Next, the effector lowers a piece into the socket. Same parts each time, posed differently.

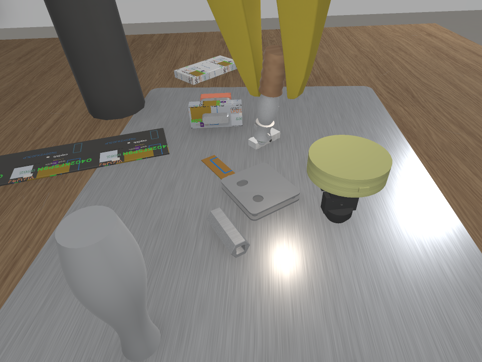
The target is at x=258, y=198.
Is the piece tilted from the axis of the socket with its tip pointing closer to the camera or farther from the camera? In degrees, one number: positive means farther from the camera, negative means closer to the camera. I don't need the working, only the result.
+6
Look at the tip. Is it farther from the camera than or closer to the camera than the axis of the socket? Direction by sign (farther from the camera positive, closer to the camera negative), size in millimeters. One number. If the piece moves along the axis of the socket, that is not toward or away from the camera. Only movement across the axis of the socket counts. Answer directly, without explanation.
+4.2
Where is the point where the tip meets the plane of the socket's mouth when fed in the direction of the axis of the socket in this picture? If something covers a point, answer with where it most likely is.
x=261, y=195

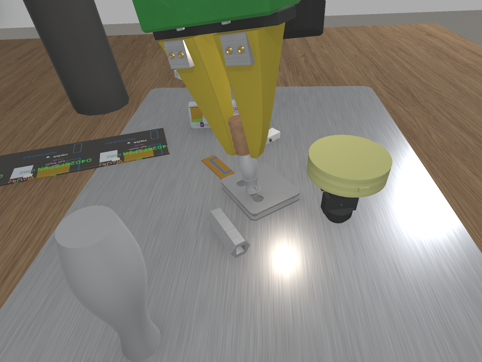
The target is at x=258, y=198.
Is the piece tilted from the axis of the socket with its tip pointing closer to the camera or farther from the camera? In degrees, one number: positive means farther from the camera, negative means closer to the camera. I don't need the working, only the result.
-6
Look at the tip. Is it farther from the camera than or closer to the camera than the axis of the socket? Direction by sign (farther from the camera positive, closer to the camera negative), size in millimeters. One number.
+2.3
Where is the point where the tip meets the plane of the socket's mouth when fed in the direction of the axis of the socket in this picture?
x=254, y=196

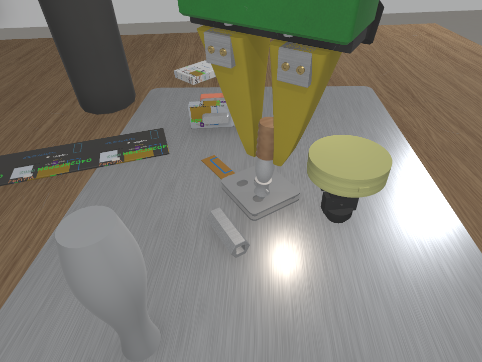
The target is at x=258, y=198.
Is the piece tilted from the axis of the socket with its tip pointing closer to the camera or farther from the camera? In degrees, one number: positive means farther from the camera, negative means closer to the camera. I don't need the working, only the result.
+2
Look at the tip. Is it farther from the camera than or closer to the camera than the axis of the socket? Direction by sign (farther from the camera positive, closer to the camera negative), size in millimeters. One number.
-2.4
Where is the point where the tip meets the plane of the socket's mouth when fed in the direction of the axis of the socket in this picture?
x=261, y=200

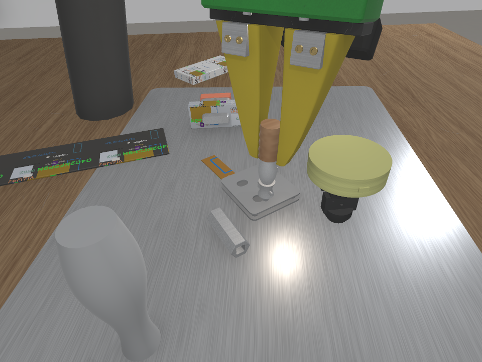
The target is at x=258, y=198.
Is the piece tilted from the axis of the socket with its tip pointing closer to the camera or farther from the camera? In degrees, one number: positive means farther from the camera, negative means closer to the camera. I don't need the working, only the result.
+1
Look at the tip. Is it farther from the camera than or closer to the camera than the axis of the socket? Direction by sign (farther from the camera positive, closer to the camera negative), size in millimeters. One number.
-3.5
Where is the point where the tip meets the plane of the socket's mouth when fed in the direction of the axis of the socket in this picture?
x=265, y=201

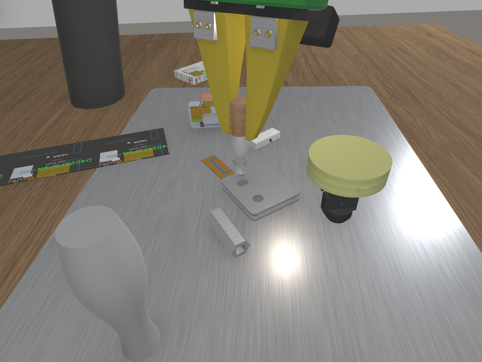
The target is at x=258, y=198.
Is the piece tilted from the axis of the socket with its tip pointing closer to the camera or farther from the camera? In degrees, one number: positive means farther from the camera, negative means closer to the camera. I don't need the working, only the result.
-4
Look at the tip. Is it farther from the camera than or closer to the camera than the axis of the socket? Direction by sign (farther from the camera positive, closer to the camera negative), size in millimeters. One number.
+25.5
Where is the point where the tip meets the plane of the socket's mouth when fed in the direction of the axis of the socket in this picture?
x=240, y=179

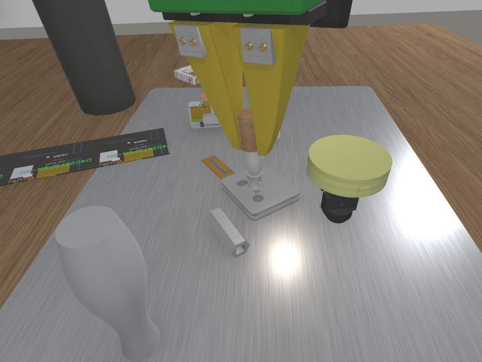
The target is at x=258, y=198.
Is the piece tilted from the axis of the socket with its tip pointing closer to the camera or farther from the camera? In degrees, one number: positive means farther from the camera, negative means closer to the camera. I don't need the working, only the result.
0
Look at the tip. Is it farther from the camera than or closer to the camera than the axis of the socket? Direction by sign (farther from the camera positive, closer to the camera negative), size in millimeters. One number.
-0.9
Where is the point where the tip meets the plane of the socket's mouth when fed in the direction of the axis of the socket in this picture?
x=256, y=199

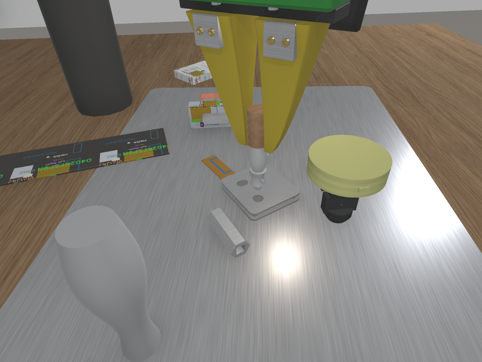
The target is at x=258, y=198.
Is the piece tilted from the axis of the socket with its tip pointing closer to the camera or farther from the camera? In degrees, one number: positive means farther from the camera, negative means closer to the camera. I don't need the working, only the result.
0
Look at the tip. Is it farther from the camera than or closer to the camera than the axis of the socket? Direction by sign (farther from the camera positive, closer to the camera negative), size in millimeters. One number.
0.0
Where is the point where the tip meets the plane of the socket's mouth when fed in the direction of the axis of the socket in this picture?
x=258, y=198

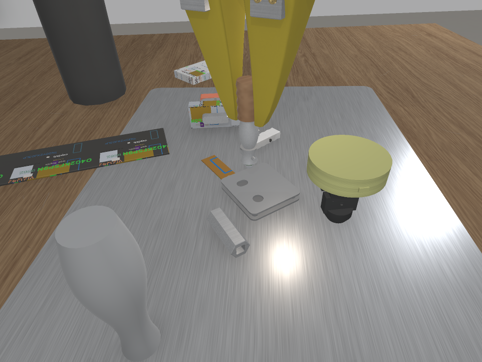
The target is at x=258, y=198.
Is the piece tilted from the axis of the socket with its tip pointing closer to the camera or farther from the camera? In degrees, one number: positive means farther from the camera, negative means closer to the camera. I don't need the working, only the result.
0
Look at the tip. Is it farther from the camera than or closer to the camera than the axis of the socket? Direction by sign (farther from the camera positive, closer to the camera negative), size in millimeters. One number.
+3.5
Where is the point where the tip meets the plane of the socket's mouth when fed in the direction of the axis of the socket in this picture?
x=249, y=195
